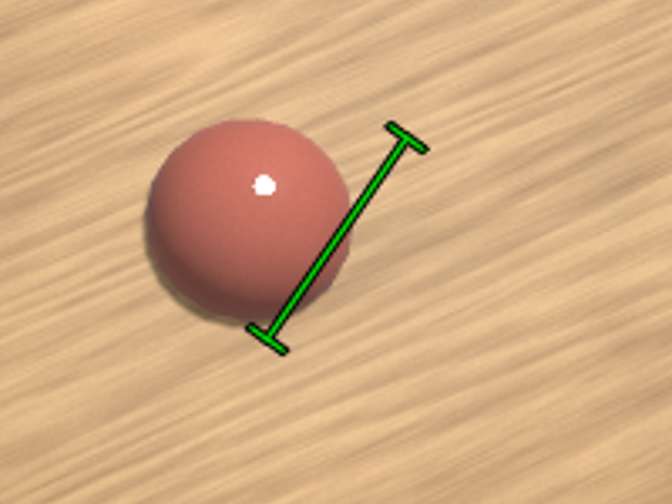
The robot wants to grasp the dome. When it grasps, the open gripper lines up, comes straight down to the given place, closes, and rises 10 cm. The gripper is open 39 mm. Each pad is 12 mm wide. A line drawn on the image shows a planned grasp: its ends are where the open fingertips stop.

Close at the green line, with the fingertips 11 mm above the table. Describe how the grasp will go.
It slips out of the fingers as they lift.
